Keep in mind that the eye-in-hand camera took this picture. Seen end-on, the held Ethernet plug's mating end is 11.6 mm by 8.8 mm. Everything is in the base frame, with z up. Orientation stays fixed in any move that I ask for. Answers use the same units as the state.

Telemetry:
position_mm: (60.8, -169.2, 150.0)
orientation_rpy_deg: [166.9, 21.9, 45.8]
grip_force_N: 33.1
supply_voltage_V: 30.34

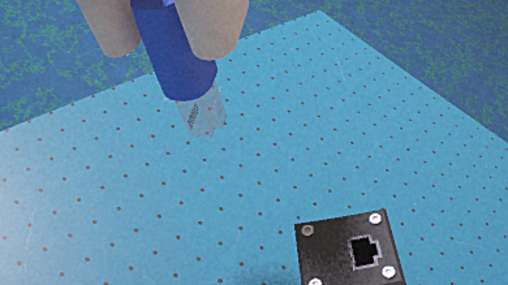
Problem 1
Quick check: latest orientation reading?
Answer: [166.9, 21.9, 45.8]
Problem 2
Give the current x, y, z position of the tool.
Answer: (60.8, -169.2, 150.0)
